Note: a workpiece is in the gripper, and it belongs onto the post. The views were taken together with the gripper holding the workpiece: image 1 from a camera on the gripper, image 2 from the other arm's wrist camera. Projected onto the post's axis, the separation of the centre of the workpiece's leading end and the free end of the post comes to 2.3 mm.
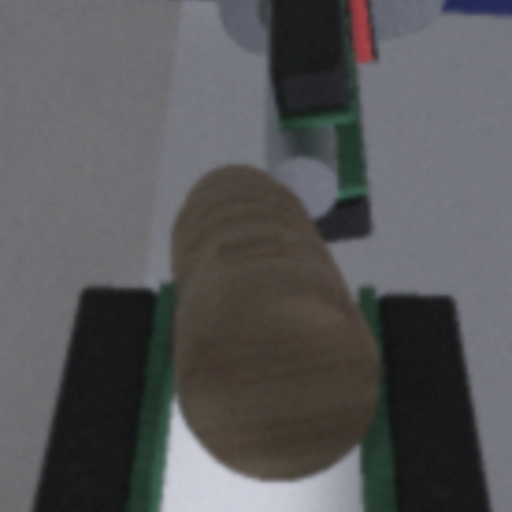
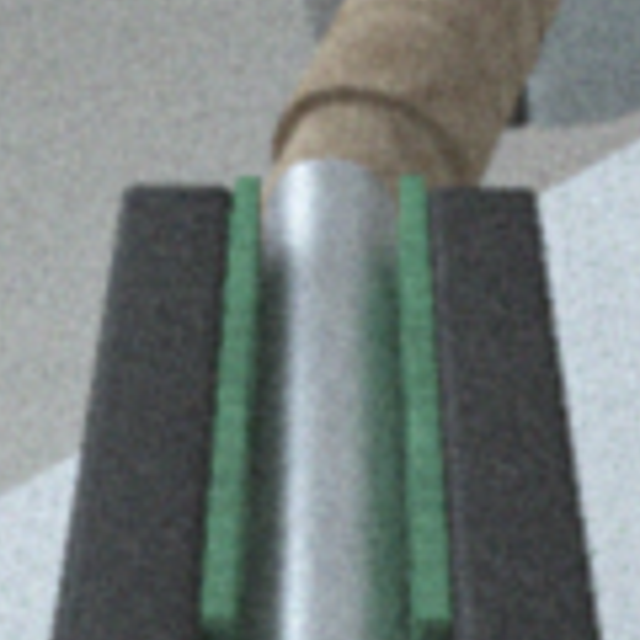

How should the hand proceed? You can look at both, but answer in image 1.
Tilt the workpiece's rear end 5° left and 20° away from the camera, pivoting on its leading end. Shift the workpiece 7.8 mm right and 2.6 mm toward the camera. Then push it straight on.
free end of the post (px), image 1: (301, 189)
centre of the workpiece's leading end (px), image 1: (236, 217)
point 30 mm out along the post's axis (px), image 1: (305, 344)
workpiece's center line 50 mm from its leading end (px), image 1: (270, 348)
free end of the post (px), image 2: (330, 212)
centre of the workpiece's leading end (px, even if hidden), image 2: (313, 288)
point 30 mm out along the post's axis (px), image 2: (331, 3)
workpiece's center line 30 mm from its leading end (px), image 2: (433, 43)
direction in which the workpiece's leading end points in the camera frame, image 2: [-0.32, 0.61, -0.73]
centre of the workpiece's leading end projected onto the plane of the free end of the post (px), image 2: (312, 308)
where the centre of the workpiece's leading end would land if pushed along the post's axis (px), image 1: (236, 207)
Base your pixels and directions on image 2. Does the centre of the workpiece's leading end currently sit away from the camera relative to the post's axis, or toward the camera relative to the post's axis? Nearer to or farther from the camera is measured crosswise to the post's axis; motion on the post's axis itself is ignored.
away
